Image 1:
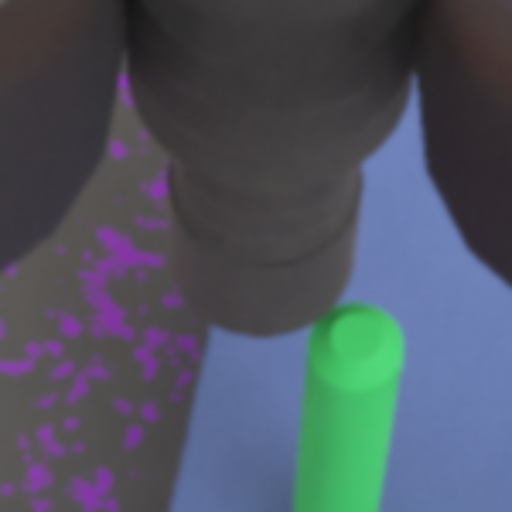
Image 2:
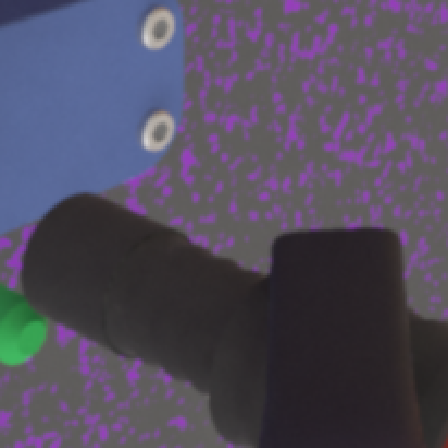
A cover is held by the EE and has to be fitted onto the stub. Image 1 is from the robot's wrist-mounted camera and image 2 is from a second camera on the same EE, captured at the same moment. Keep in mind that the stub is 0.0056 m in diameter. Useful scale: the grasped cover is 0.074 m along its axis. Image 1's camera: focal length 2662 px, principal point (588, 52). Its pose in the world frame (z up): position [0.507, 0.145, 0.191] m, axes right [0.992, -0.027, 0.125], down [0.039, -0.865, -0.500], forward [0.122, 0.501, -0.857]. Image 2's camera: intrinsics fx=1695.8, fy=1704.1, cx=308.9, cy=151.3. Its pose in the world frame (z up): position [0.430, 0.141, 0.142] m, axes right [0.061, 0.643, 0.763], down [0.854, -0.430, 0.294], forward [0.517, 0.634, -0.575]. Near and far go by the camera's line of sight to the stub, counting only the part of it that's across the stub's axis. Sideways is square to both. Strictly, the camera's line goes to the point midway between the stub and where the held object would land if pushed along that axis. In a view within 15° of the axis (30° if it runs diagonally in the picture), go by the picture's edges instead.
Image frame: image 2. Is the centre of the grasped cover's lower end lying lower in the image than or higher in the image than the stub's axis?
higher
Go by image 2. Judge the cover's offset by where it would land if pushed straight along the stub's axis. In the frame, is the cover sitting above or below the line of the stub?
Above
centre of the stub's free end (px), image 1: (356, 337)
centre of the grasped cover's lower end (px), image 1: (262, 255)
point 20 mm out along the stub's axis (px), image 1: (376, 177)
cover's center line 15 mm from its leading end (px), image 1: (268, 132)
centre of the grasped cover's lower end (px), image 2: (68, 254)
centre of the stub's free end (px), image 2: (31, 338)
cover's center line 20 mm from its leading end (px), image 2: (250, 342)
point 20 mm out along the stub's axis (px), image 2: (210, 434)
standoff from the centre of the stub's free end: 0.1 mm
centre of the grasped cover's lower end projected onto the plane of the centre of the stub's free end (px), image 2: (67, 253)
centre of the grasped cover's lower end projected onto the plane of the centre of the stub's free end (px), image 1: (262, 256)
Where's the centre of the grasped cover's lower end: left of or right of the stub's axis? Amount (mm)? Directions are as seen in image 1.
5.8 mm left
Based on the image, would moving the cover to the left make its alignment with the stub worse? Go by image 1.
Yes
